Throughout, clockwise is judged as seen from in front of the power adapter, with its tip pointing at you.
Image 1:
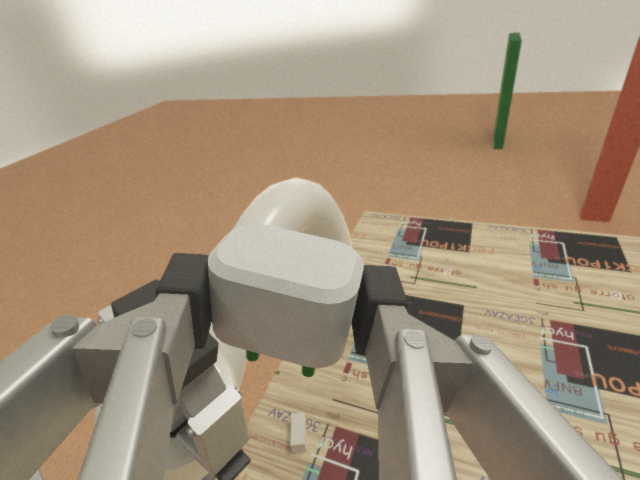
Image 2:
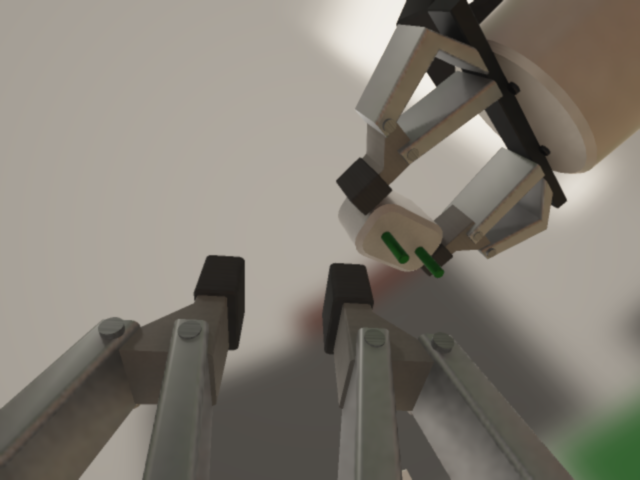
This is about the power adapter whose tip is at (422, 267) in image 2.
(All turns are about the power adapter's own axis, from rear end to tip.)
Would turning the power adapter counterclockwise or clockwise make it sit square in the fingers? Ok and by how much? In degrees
Clockwise, 16°

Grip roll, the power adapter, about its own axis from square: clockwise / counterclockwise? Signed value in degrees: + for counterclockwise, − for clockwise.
16
